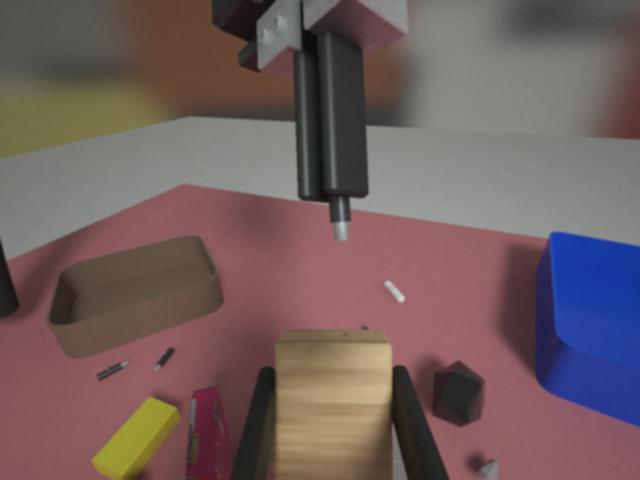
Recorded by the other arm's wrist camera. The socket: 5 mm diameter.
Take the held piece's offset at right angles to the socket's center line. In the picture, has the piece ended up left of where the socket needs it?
No

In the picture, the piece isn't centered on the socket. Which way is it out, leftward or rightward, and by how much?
Rightward, 1.1 mm

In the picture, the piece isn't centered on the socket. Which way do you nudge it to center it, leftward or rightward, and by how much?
Leftward, 1.1 mm

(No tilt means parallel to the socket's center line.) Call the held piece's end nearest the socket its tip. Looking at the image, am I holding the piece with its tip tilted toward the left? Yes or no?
No

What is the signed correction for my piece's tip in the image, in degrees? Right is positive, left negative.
-4°

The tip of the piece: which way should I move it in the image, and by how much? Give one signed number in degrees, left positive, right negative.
4°
